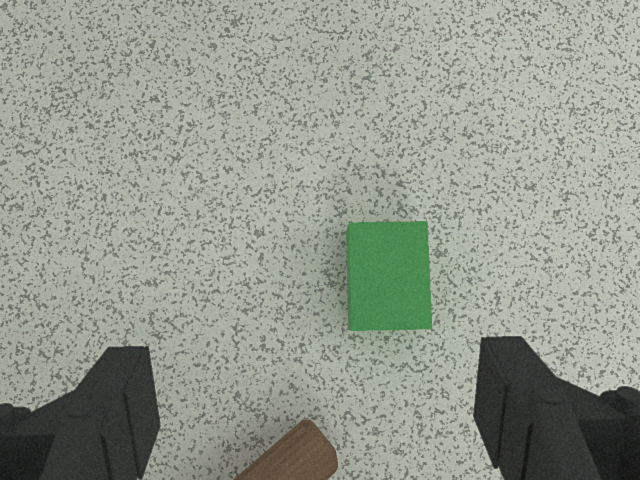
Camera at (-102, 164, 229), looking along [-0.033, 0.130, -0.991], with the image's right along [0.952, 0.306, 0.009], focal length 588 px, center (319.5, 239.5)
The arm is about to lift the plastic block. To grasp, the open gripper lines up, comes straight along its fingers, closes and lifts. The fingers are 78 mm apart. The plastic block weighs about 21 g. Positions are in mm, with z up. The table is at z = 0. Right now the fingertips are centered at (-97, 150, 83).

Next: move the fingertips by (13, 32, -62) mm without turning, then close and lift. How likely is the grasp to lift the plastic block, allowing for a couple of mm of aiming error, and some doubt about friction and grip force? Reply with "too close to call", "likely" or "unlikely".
likely
